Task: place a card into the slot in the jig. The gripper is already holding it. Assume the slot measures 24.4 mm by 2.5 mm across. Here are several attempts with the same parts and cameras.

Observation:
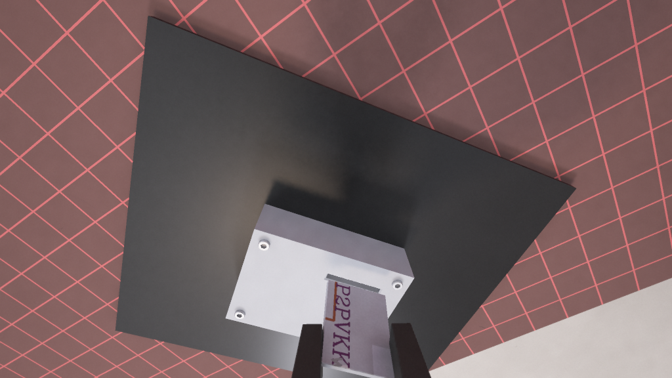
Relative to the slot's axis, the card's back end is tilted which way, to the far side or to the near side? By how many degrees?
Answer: far side, 6°

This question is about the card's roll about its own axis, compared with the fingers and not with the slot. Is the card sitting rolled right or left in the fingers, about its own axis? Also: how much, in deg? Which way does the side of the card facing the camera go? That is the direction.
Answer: right, 20°

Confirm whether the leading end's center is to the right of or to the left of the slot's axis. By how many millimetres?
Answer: right, 1 mm

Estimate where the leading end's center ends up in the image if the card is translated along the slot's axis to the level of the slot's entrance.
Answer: [355, 275]

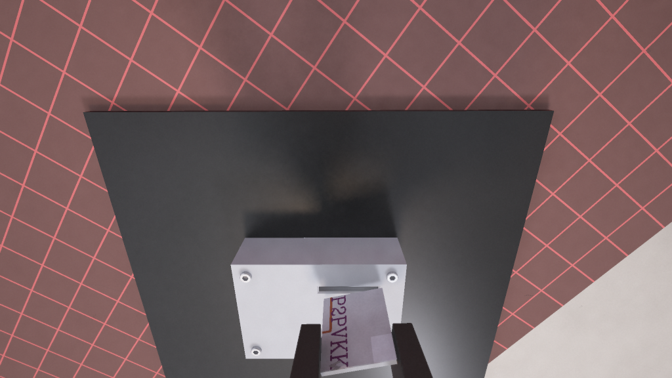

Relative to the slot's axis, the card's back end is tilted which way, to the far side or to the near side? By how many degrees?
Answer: 0°

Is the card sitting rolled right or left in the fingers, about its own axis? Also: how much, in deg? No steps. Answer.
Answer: left, 13°

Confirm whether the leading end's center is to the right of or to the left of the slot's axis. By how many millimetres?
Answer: right, 2 mm

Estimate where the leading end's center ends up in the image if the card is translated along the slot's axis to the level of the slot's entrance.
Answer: [353, 291]

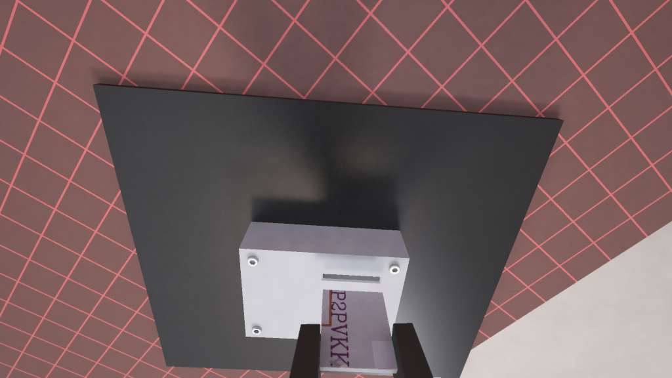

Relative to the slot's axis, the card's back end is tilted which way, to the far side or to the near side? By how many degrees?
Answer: 0°

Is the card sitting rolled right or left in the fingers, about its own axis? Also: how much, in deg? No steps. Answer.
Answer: right, 5°

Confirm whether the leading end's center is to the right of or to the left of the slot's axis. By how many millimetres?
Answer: 0 mm

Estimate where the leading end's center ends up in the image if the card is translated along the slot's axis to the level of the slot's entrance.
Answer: [351, 278]

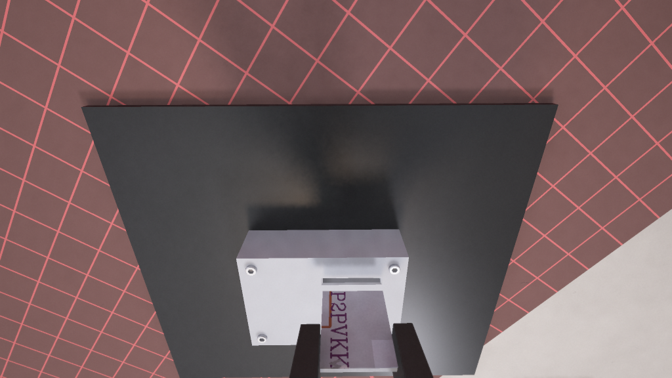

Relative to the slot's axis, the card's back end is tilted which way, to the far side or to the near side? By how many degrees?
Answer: 0°

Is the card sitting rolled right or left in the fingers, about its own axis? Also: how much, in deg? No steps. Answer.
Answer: 0°

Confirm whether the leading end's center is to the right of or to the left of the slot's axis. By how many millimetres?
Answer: 0 mm

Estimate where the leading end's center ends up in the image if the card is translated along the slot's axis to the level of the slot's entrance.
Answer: [351, 281]

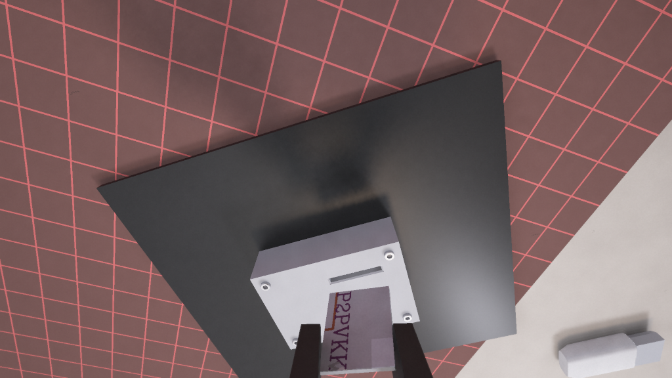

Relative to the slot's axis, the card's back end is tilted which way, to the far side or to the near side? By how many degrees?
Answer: far side, 1°

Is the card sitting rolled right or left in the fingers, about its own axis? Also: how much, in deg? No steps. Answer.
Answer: left, 15°

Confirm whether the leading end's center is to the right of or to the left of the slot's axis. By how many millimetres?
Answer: right, 1 mm

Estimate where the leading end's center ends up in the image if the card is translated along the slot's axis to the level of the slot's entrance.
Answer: [356, 264]

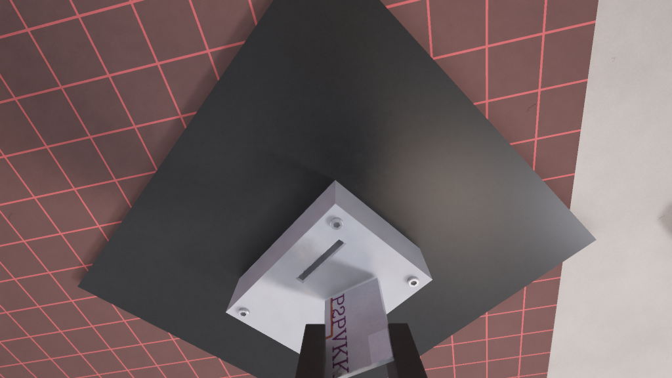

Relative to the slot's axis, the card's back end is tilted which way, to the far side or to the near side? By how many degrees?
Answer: far side, 3°

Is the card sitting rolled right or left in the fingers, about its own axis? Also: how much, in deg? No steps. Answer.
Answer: left, 31°

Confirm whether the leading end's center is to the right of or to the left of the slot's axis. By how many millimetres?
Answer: right, 12 mm

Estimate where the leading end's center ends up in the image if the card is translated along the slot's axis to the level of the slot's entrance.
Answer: [351, 288]

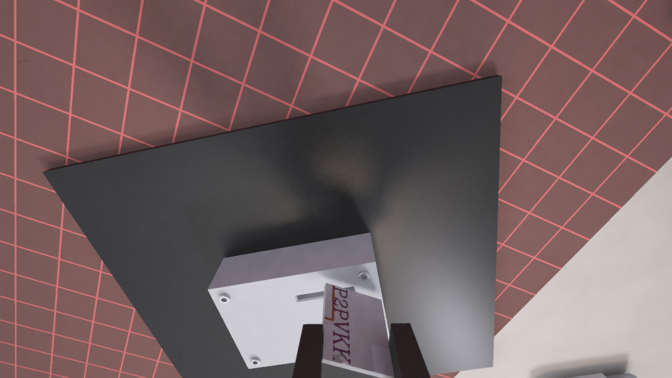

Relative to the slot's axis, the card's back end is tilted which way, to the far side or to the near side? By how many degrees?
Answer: 0°

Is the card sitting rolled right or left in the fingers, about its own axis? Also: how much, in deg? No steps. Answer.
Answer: right, 22°

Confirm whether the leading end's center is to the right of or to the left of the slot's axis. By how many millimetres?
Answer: right, 11 mm

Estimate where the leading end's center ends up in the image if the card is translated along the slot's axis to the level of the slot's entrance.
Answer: [352, 288]

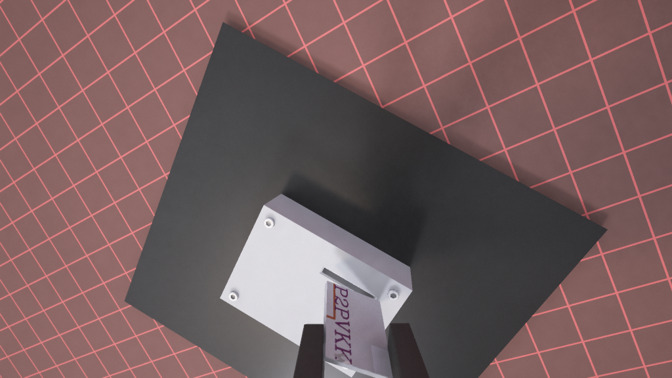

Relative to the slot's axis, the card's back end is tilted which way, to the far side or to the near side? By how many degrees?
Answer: far side, 11°

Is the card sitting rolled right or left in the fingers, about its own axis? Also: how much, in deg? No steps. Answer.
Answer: right, 28°

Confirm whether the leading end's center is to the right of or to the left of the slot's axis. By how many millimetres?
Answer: right, 3 mm

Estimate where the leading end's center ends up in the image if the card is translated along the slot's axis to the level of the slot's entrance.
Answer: [354, 287]
